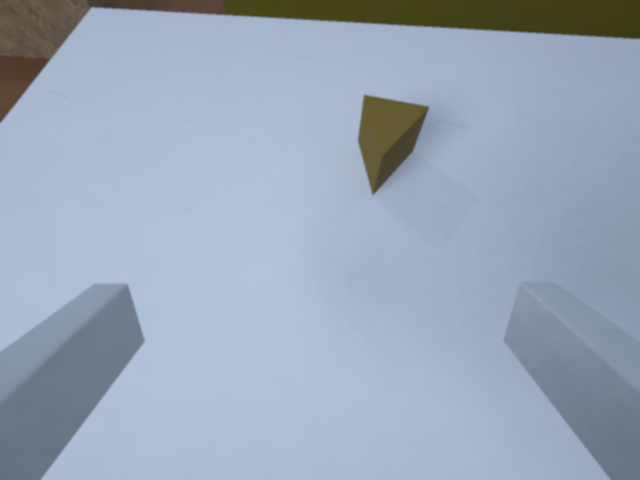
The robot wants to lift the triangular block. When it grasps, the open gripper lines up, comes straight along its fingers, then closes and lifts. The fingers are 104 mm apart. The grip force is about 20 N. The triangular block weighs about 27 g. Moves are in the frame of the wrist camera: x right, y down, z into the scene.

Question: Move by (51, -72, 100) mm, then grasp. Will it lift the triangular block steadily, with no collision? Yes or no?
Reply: Yes

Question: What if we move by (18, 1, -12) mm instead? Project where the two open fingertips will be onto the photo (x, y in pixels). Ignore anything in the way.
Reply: (183, 330) and (621, 329)

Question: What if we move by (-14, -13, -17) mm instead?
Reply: (30, 275) and (498, 273)

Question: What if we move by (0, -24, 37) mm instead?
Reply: (191, 231) and (453, 230)

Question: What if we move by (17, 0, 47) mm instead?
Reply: (241, 288) and (484, 287)

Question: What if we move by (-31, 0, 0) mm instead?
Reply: (25, 314) and (398, 313)
